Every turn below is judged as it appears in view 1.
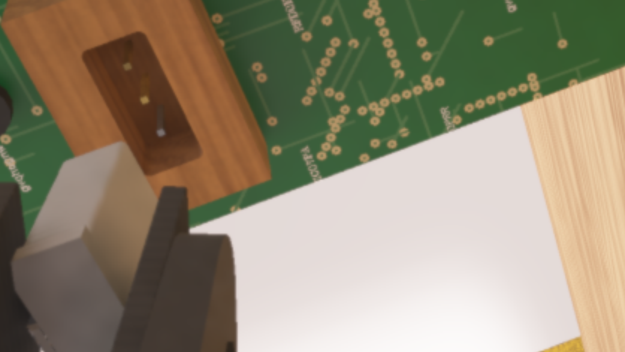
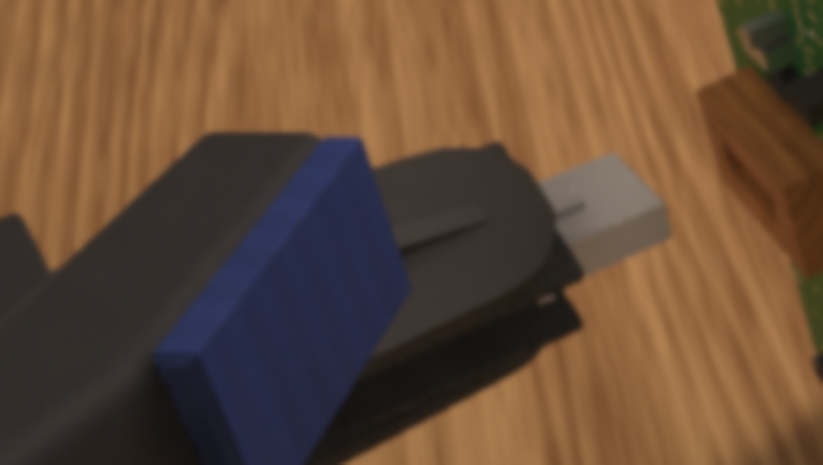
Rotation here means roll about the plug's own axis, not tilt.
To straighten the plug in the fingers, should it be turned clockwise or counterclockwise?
Clockwise
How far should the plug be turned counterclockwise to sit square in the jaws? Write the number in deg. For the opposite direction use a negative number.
-23.2
